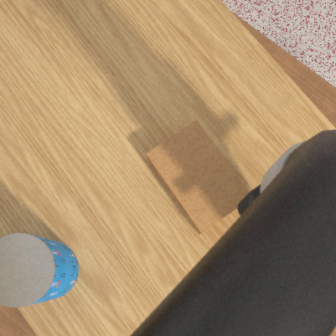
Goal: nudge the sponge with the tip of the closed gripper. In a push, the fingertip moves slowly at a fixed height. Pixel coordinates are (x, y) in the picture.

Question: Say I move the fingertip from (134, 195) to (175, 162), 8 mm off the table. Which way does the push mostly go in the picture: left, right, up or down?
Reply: right

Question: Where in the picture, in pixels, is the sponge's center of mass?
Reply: (198, 177)

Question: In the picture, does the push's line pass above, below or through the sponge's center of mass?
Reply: Above it

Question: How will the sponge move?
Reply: It slides, and turns clockwise by about 30° (seen from above).
